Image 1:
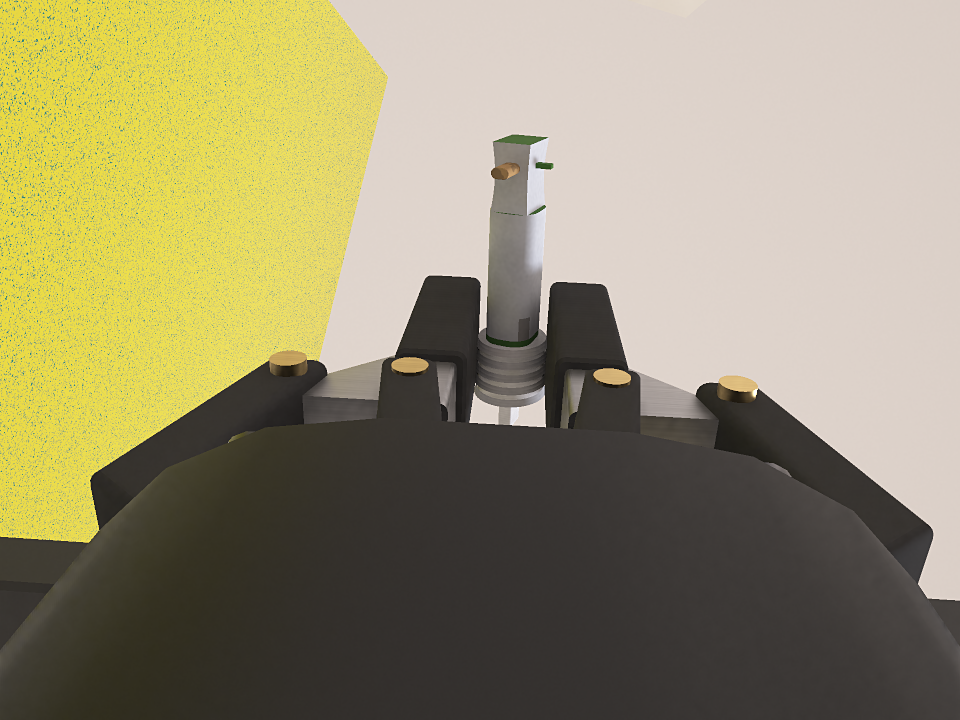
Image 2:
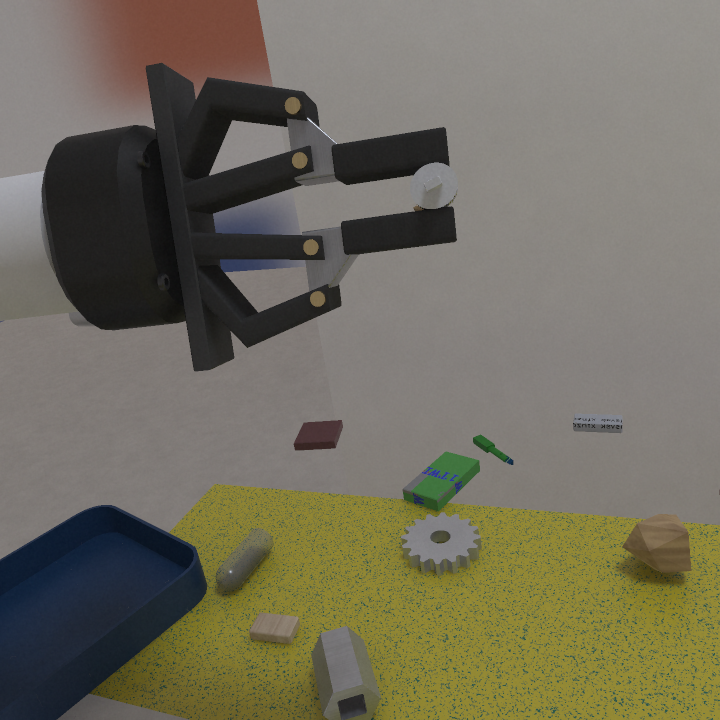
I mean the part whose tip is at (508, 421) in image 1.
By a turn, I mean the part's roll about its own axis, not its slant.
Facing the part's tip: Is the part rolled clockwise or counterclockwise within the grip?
counterclockwise

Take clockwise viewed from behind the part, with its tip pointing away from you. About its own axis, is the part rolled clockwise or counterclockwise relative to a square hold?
clockwise

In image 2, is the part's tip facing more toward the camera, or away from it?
toward
